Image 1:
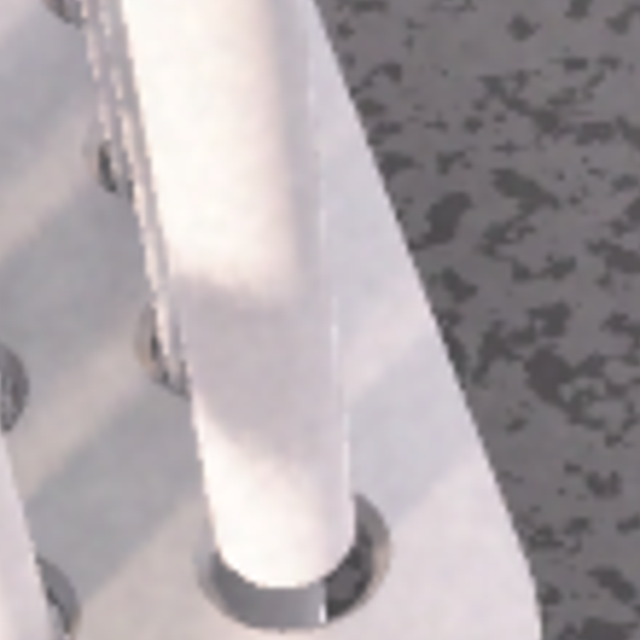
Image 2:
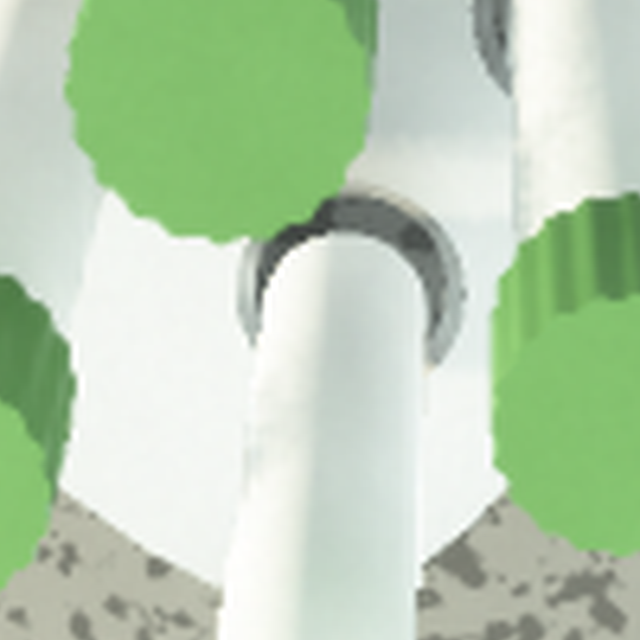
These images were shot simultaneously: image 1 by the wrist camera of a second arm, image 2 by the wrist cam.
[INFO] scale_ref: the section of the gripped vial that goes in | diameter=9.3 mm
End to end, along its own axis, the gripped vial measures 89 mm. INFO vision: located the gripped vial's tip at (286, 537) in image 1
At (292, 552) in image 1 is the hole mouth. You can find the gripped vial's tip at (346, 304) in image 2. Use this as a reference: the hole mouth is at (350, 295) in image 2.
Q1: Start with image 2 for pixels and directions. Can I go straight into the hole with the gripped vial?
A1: Yes. It's lined up and straight, so slide it straight in.
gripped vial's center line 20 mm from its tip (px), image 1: (258, 332)
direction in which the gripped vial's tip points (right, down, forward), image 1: [-0.01, 0.63, 0.78]
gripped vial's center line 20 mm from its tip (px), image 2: (332, 468)
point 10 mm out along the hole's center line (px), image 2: (344, 372)
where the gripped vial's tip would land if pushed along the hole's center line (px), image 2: (347, 292)
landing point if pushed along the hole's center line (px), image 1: (289, 552)
